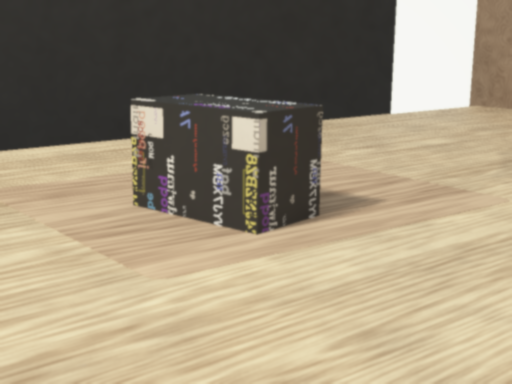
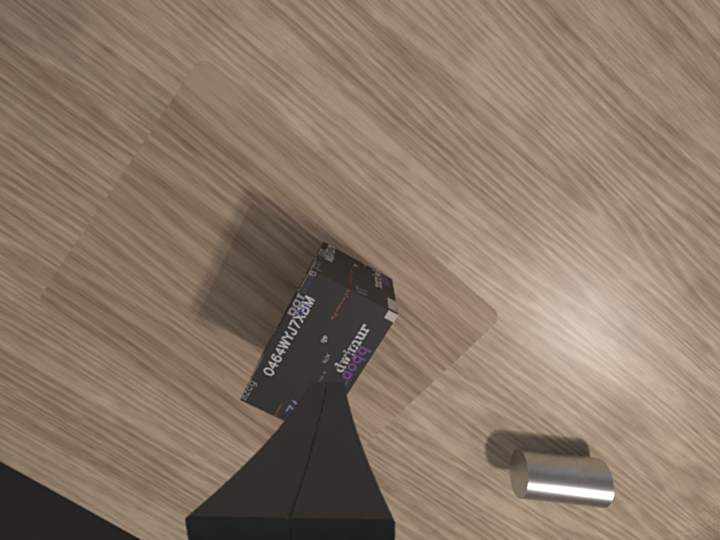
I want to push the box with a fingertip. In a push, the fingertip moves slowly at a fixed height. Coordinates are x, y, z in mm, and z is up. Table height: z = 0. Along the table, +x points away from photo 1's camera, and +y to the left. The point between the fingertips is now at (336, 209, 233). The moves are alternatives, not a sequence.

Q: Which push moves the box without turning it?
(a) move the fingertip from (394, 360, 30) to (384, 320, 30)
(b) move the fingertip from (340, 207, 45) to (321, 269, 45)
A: (a)
